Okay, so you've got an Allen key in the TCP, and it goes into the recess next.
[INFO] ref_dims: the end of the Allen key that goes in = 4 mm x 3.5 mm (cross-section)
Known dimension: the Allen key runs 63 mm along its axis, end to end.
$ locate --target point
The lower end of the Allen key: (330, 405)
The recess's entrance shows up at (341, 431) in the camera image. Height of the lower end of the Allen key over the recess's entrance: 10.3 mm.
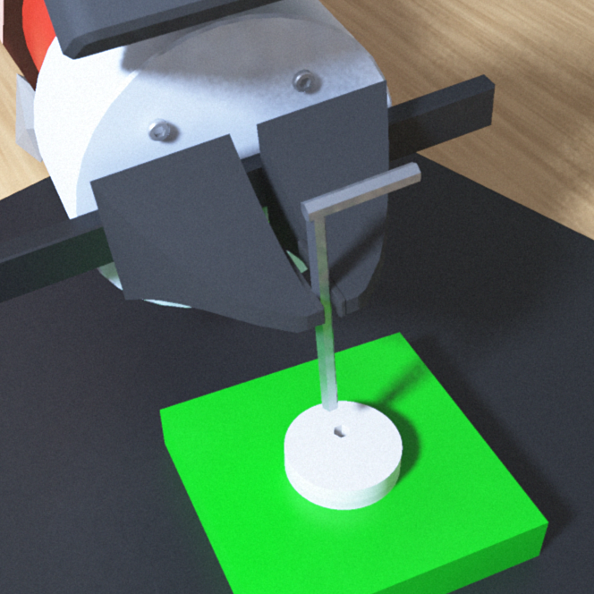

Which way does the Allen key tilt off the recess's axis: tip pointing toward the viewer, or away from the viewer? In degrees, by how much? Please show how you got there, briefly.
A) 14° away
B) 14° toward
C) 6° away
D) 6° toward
Tip at (330, 405)
50 mm back along its center line: (318, 251)
If it were straight, that would be at (334, 233)
The difference has a component of 16.3 px toward the viewer
At about 3.14 px/mm, that's 16.3 / 3.14 = 5.2 mm
Its rear end leans asin(5.2 / 50) = 6° that way, so its tip points away from the viewer
Answer: C
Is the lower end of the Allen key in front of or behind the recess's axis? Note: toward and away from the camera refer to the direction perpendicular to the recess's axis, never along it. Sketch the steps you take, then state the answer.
Tip at (330, 405), recess at (341, 431)
Gap along the axis ≈ 10.3 mm
Pushed straight in, it lands at (329, 434)
Its miss has a component of 4.0 px toward the viewer
Scale that way ≈ 3.14 px/mm
Offset = 4.0 / 3.14 = 1.3 mm
Answer: in front
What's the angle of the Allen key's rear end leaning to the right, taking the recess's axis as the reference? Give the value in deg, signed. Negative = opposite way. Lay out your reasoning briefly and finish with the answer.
Tip at (330, 405)
50 mm back along its center line: (318, 251)
If it were straight, that would be at (334, 233)
The difference has a component of 15.6 px to the left
At about 5.11 px/mm, that's 15.6 / 5.11 = 3.1 mm
Its rear end leans asin(3.1 / 50) = 4° that way, so its tip points to the right
Answer: -4
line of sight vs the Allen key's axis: 37°
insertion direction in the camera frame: [0.02, 0.73, 0.69]
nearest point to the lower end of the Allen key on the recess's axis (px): (342, 401)
